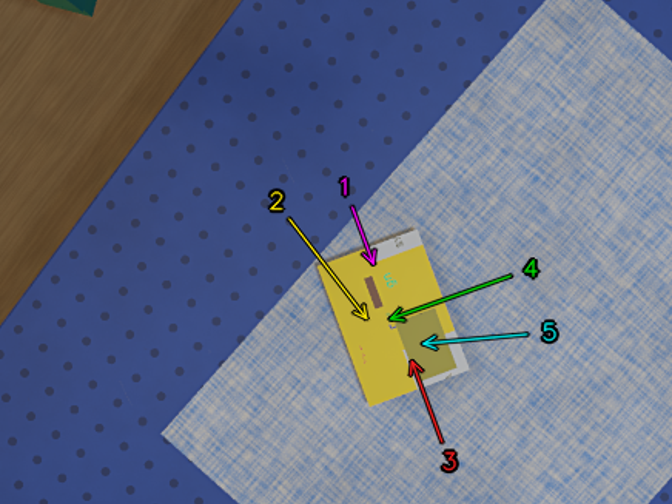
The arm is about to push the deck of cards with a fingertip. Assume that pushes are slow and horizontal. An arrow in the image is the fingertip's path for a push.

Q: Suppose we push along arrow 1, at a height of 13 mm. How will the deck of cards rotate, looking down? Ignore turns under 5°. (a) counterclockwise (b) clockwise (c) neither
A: c
